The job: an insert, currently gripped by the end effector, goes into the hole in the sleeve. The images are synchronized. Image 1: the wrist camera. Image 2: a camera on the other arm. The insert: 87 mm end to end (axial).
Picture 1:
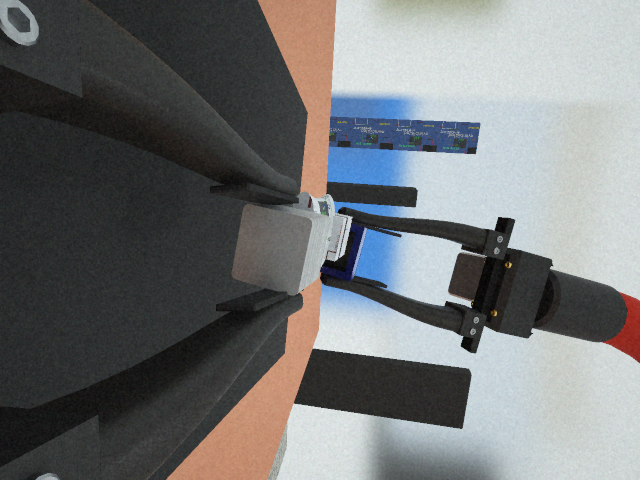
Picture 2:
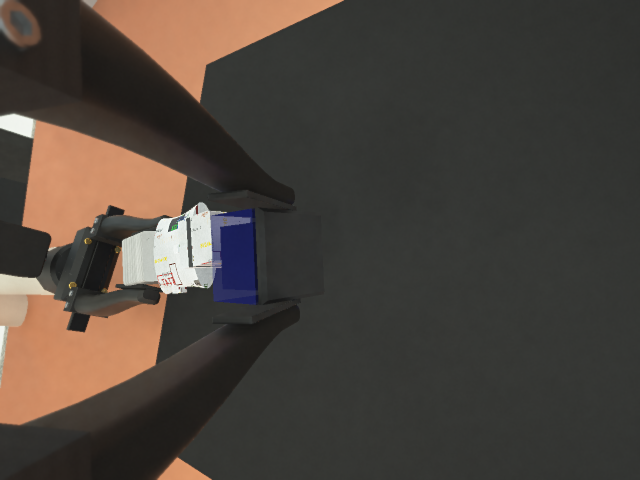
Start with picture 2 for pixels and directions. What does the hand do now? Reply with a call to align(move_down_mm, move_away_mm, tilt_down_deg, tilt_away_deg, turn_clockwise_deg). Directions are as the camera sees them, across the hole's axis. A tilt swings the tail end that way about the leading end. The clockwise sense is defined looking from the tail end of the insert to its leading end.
align(8.6, -1.5, -6, -2, 2)
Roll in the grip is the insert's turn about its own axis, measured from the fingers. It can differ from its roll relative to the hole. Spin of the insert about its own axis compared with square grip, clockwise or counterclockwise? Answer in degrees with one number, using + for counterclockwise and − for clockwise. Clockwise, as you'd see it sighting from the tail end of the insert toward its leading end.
-17
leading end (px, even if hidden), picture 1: (330, 231)
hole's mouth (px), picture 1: (330, 246)
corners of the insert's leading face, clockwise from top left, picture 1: (316, 209), (351, 217), (343, 253), (309, 244)
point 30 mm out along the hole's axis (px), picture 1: (321, 248)
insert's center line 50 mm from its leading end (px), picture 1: (303, 239)
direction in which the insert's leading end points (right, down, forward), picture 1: [0.25, -0.09, 0.96]
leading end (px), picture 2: (232, 236)
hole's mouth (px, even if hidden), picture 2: (246, 256)
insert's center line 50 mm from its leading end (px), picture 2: (175, 253)
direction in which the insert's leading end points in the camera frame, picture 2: [0.73, -0.16, -0.67]
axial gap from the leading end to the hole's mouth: 9.7 mm
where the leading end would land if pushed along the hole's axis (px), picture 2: (247, 235)
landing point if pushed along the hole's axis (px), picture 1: (332, 231)
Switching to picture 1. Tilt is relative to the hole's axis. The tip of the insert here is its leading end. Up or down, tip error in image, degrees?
Up 5°
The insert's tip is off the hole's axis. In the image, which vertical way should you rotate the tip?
Down
